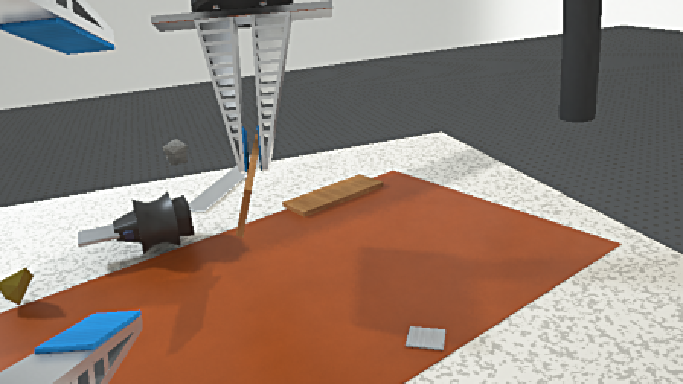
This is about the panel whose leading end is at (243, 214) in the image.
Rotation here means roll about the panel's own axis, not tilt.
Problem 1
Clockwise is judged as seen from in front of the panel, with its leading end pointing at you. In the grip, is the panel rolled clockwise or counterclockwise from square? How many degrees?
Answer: 17 degrees clockwise

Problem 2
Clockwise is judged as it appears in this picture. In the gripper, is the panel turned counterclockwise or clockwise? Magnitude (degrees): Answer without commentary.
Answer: 17 degrees clockwise

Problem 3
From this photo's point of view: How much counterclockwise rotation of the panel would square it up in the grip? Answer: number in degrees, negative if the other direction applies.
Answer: 17
